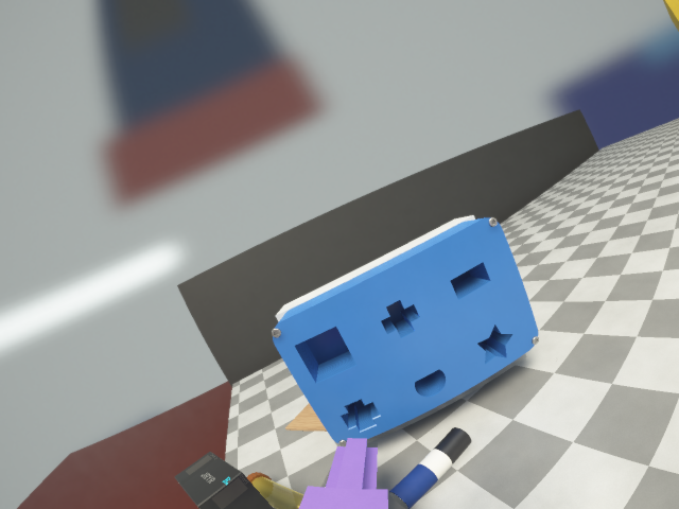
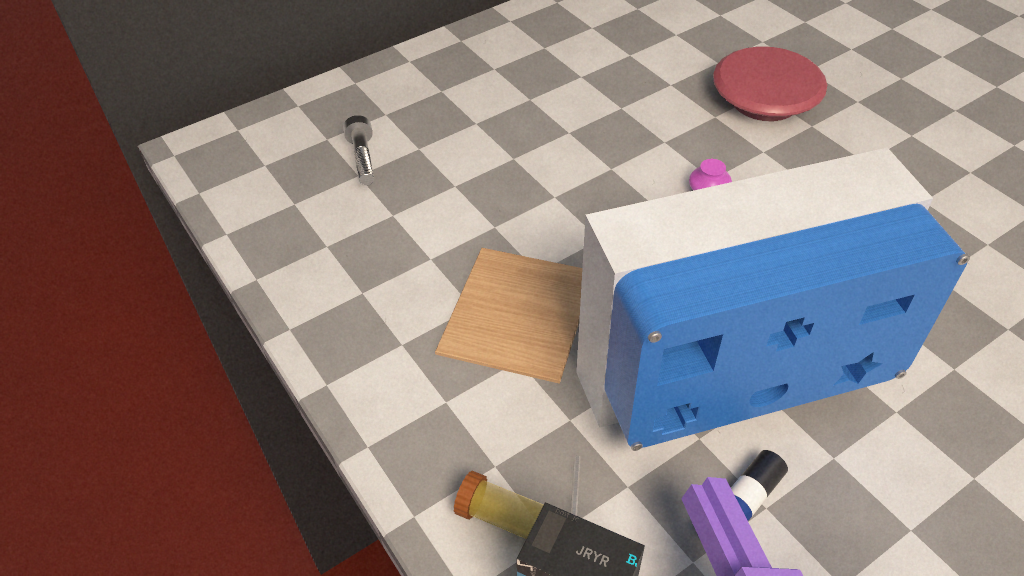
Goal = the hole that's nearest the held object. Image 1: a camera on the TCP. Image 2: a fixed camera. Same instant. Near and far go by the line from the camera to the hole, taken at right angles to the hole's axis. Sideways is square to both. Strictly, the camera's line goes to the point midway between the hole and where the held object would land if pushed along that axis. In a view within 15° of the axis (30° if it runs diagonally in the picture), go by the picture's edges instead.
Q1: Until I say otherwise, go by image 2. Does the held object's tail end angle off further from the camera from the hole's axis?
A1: No
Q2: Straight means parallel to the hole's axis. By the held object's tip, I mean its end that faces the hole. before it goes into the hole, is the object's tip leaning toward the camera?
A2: no
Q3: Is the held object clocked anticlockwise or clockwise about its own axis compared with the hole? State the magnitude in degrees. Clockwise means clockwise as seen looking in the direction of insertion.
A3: 25 deg clockwise
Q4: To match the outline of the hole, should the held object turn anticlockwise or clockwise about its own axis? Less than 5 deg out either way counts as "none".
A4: Anticlockwise
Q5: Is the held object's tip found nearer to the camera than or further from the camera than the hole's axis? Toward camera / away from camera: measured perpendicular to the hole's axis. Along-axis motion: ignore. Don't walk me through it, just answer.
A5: Nearer
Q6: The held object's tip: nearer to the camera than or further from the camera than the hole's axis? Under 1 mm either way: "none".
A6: Nearer
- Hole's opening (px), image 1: [360, 416]
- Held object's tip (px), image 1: [357, 454]
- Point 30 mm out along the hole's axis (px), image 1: [363, 439]
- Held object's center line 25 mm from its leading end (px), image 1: [353, 478]
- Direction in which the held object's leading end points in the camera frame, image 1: [0.12, 0.09, 0.99]
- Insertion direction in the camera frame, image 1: [-0.01, -0.04, 1.00]
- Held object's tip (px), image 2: [705, 493]
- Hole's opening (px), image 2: [676, 419]
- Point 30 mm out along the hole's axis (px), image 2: [699, 466]
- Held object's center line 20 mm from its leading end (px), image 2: [721, 525]
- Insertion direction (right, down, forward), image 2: [-0.28, -0.72, 0.64]
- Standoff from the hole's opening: 46.3 mm
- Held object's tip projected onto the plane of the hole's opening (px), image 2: [669, 418]
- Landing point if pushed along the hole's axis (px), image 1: [353, 415]
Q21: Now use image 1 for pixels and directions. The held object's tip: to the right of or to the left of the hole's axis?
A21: Left
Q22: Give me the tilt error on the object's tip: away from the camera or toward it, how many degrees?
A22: Away from the camera, 8°
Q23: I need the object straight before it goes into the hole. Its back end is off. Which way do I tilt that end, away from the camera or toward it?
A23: Away from the camera.
